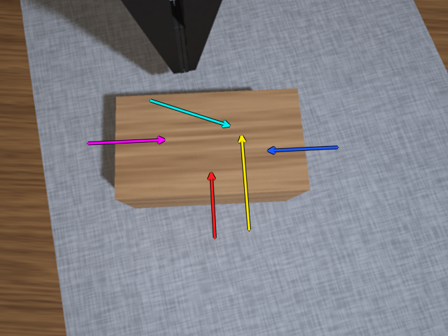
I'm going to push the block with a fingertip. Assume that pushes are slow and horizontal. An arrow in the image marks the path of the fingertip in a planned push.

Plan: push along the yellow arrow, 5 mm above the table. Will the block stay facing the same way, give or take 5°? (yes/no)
no
